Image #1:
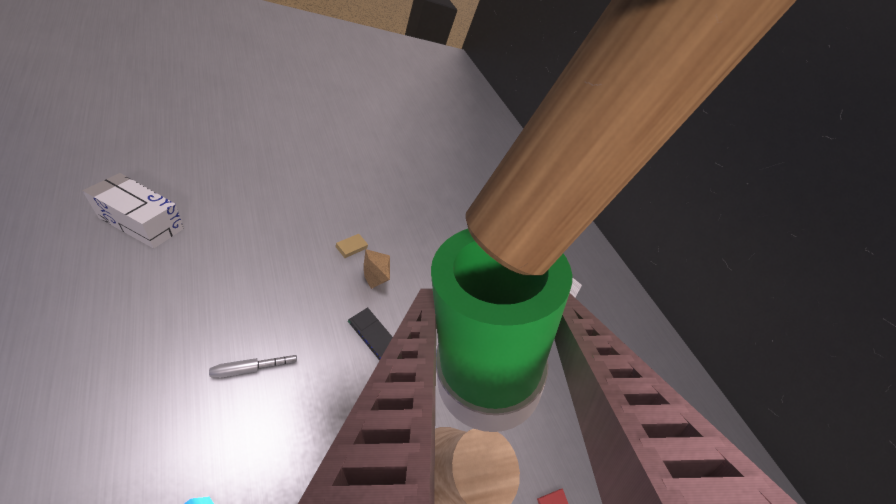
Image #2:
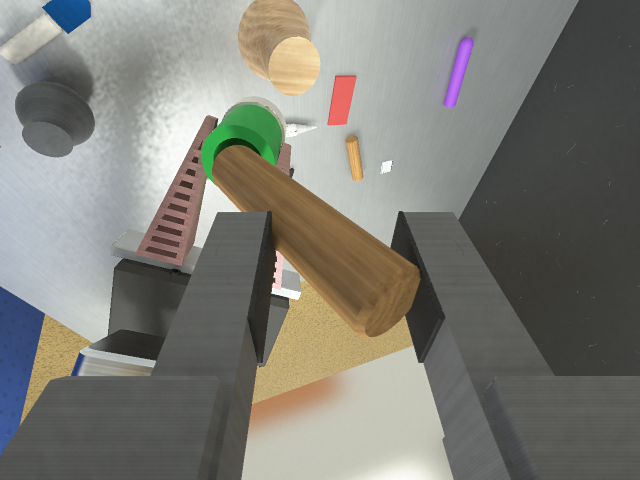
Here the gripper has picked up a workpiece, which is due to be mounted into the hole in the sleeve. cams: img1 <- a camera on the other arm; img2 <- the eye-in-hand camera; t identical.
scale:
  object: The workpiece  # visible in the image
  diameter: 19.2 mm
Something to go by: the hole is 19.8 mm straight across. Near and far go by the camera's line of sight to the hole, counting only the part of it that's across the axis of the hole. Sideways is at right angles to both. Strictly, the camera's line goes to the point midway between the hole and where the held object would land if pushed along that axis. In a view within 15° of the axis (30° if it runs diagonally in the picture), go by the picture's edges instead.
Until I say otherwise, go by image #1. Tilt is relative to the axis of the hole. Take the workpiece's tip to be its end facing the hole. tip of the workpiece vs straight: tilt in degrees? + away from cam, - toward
-18°
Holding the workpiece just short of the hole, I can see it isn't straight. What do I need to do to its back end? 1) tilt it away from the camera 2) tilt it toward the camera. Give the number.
2
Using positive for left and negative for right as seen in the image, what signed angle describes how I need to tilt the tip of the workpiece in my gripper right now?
-30°
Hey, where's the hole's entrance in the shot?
[500, 267]
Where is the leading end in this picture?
[502, 245]
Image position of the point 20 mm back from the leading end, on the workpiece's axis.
[572, 157]
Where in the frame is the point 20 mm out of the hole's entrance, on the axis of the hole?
[508, 184]
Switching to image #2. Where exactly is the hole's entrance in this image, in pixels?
[238, 163]
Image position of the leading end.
[235, 169]
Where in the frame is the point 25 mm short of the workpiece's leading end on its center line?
[266, 196]
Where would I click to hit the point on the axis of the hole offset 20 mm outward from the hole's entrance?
[227, 184]
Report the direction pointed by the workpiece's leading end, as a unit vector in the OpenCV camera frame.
[-0.57, -0.52, 0.64]
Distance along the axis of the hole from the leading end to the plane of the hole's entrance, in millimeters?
6.2 mm
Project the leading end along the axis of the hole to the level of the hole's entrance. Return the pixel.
[238, 163]
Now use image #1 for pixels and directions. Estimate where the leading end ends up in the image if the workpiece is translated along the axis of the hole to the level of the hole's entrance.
[500, 267]
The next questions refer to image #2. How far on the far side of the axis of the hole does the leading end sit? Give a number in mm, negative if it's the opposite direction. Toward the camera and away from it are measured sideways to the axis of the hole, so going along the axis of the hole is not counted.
0.0
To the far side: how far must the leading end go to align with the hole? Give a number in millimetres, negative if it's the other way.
0.0
